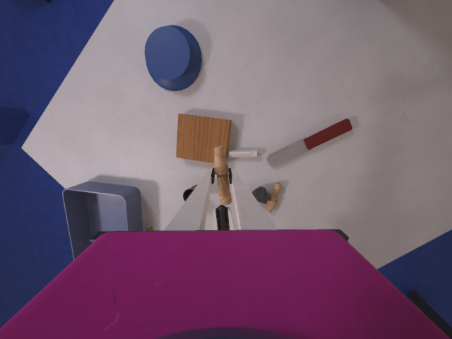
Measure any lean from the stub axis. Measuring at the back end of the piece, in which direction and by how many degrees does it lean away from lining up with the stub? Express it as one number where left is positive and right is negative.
+3°

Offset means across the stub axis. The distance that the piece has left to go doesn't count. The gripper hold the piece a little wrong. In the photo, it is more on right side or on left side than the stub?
Right side

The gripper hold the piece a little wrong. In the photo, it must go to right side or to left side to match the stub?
Left side

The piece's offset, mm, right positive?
5.1 mm
